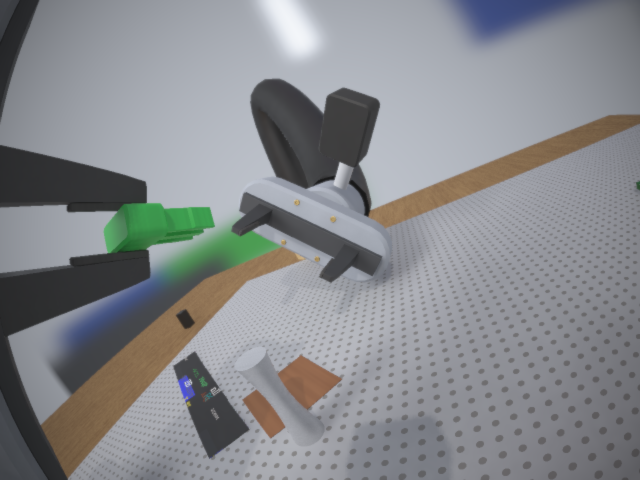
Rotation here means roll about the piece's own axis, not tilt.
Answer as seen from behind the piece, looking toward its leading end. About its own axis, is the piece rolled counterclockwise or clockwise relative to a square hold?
counterclockwise

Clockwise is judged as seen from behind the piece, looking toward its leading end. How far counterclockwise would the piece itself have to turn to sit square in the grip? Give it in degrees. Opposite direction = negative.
-17.8
